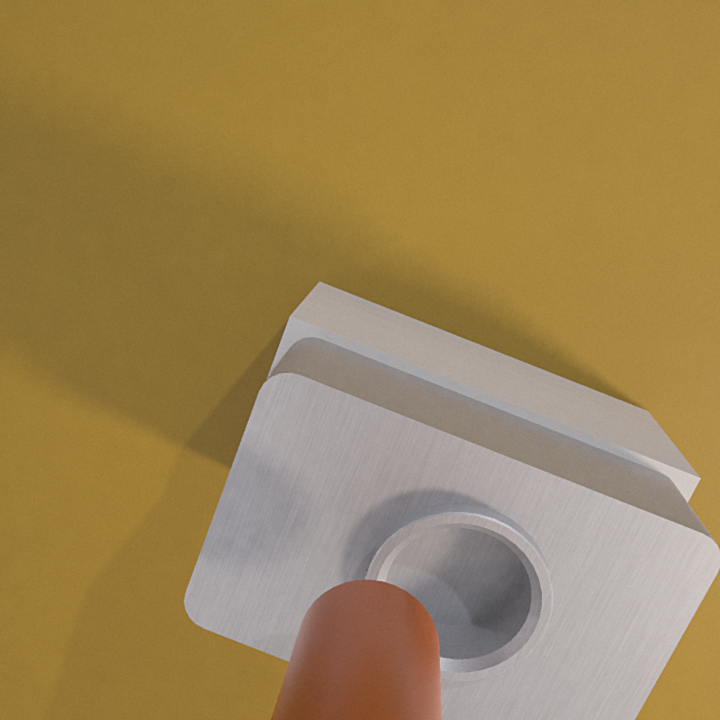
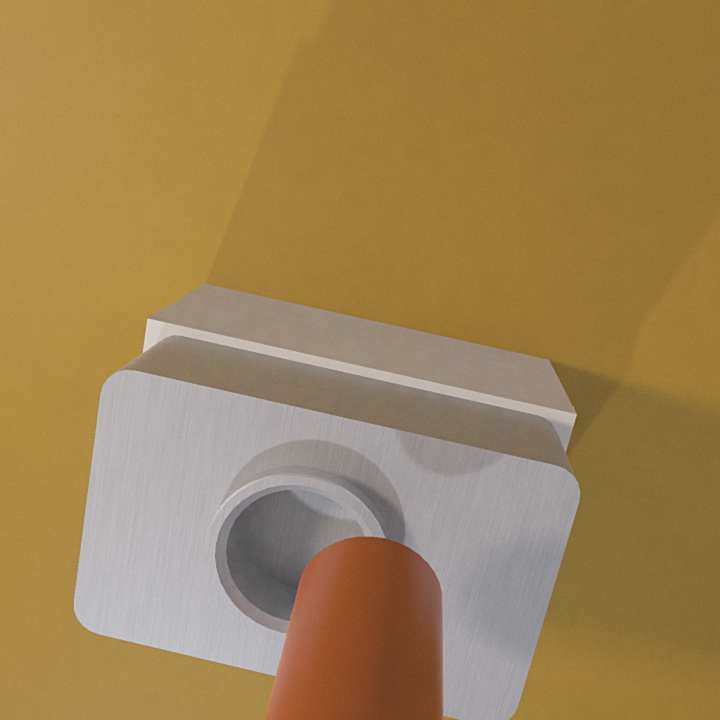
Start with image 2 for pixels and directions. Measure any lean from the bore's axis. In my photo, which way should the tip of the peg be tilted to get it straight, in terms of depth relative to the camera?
Away from the camera
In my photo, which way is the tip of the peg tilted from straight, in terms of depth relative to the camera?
Toward the camera
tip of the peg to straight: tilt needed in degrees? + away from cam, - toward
+6°
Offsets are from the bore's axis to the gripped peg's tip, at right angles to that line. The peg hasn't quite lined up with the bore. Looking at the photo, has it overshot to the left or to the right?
It has overshot to the right.
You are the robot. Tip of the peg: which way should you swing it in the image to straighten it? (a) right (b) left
a
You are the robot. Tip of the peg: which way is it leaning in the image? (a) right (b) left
b
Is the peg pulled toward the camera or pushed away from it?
pulled
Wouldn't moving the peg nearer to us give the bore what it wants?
No
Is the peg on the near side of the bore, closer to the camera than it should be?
Yes
